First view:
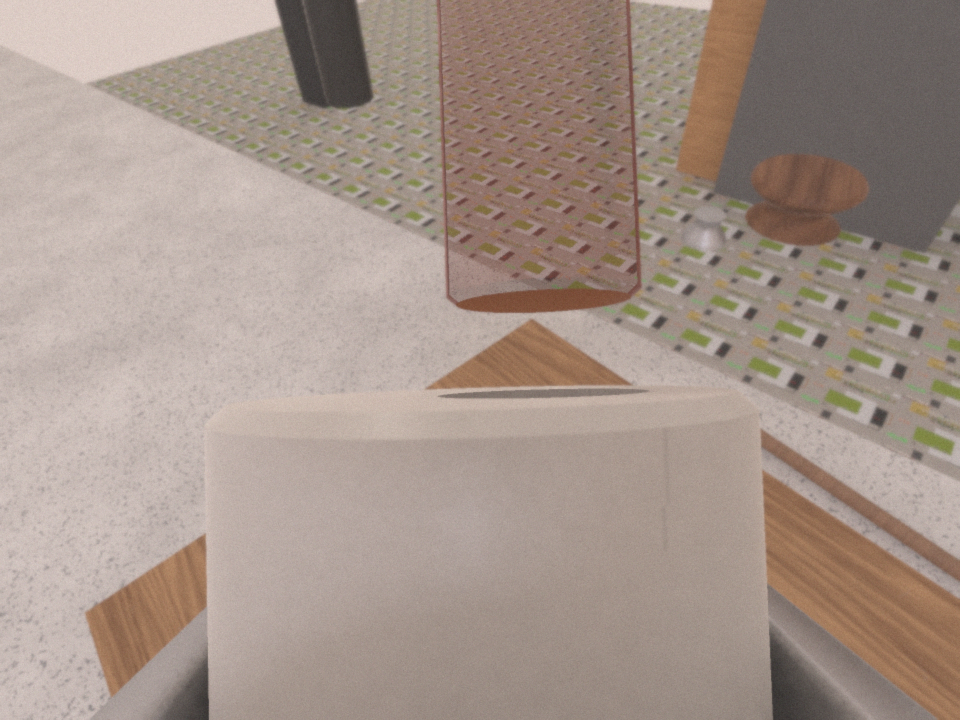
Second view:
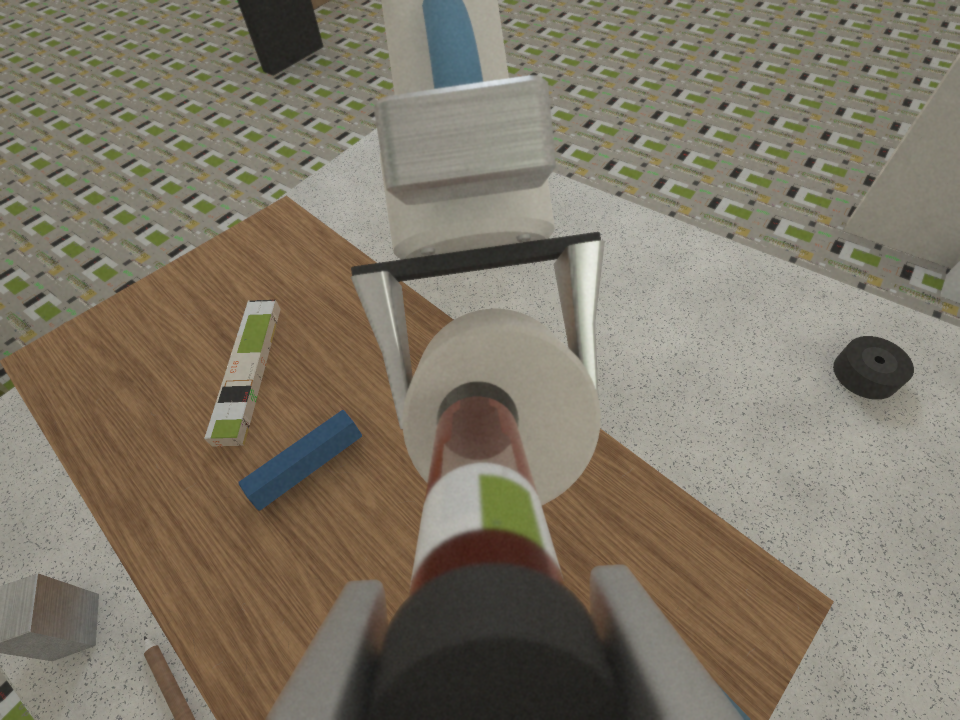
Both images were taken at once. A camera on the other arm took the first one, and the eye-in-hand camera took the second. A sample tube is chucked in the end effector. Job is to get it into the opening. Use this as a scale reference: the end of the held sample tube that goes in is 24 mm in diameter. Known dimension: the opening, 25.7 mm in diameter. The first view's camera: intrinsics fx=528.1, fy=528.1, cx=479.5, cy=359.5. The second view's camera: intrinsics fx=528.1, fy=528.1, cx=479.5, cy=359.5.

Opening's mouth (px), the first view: (541, 392)
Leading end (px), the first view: (542, 302)
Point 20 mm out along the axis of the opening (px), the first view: (536, 232)
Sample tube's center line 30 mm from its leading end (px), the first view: (533, 66)
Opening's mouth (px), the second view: (477, 421)
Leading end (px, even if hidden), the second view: (477, 435)
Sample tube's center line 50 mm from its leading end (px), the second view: (482, 521)
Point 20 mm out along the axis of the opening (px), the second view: (479, 444)
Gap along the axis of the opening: 11 mm
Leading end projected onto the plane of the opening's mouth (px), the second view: (476, 422)
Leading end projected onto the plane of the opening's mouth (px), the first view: (545, 392)

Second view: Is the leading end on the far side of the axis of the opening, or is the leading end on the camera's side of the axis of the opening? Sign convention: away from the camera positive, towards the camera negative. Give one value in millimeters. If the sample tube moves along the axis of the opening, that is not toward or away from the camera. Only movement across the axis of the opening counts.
1

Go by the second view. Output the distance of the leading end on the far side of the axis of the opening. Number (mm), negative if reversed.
1
